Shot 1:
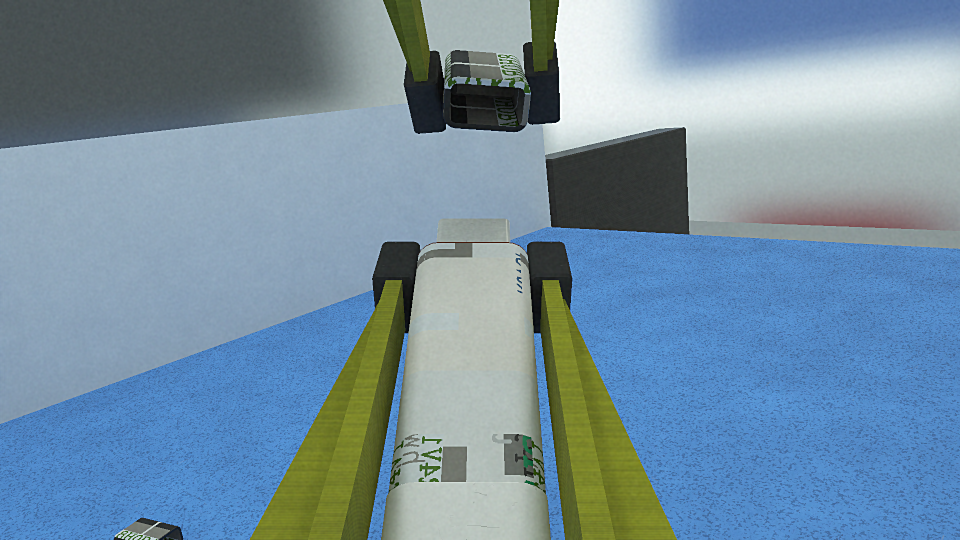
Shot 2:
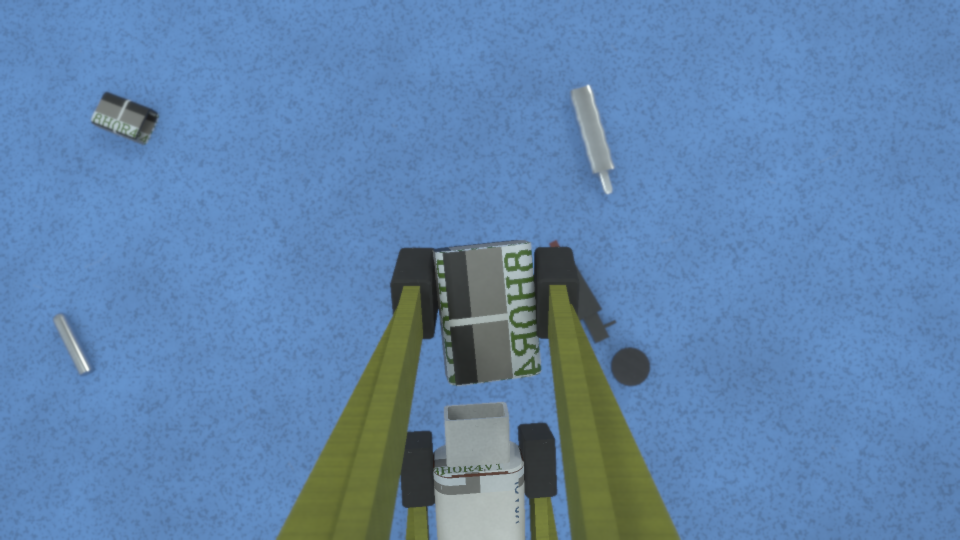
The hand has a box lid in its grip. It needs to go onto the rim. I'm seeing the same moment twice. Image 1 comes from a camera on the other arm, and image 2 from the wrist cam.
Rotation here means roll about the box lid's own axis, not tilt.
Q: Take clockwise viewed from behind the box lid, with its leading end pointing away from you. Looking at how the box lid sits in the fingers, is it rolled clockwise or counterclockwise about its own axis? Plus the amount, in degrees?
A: counterclockwise, 10°
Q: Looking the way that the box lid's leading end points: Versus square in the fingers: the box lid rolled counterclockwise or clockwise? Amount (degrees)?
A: counterclockwise, 10°
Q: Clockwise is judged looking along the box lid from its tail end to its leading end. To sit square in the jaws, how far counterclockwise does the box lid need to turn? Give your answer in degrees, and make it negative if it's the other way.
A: -10
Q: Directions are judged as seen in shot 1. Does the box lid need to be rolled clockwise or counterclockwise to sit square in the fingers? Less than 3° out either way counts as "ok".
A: counterclockwise
